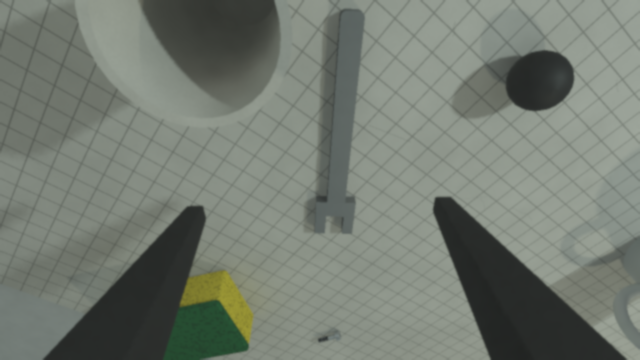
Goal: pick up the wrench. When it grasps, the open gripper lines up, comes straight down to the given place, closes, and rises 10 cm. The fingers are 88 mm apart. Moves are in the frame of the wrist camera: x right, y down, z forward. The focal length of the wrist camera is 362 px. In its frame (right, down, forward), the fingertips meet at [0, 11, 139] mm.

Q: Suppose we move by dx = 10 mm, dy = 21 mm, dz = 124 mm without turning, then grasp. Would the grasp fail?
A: Yes.

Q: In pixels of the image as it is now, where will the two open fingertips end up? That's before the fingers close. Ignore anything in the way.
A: [273, 226] and [394, 221]

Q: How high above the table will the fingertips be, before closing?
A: 26 mm

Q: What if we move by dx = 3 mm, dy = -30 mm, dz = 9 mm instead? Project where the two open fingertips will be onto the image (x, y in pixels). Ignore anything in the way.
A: [220, 137] and [435, 129]

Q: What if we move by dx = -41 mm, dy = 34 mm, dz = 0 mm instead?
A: [97, 301] and [327, 292]
